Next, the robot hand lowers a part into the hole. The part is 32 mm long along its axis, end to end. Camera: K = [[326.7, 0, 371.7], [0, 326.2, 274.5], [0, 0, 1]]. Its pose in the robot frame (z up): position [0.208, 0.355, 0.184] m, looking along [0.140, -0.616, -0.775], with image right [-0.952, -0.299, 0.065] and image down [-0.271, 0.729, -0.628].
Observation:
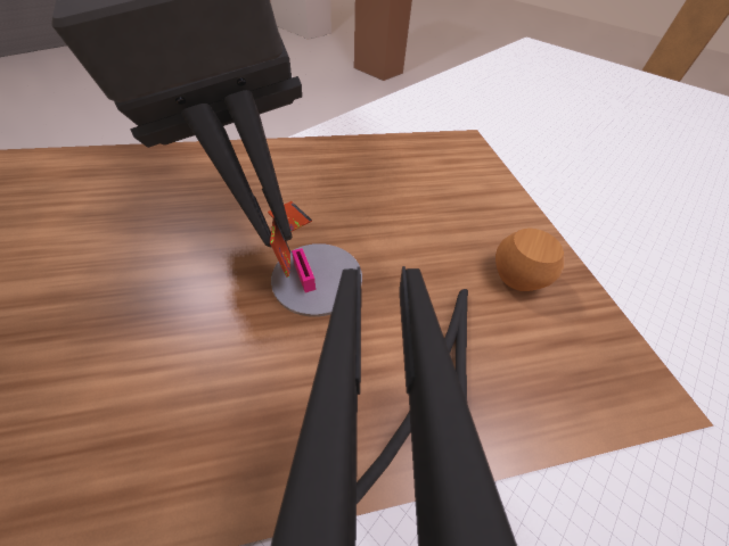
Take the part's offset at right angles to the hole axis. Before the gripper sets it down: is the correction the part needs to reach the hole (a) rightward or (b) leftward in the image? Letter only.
a
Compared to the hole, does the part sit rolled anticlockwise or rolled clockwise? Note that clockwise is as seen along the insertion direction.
clockwise
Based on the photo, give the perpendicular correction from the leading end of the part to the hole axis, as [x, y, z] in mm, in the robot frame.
[-8.2, -4.6, 0.0]
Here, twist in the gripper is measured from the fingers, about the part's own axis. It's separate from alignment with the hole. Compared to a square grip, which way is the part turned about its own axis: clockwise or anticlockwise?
clockwise
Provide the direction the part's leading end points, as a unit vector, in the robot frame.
[-0.17, -0.03, -0.98]
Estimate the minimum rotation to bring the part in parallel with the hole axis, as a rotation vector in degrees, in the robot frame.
[2, -10, 0]
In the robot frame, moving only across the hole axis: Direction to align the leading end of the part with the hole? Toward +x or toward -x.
-x
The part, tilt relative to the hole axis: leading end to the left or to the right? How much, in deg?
9.1° right
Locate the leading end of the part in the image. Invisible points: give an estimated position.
(288, 264)
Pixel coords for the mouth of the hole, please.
(302, 263)
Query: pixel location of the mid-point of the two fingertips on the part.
(280, 242)
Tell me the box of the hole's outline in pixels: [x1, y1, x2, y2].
[295, 250, 309, 277]
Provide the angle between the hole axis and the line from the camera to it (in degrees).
41.4
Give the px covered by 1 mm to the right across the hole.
1.5
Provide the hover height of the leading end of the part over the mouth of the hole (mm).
0.8
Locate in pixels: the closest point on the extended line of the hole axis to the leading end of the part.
(302, 262)
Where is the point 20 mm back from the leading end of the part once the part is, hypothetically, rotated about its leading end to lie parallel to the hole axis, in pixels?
(284, 244)
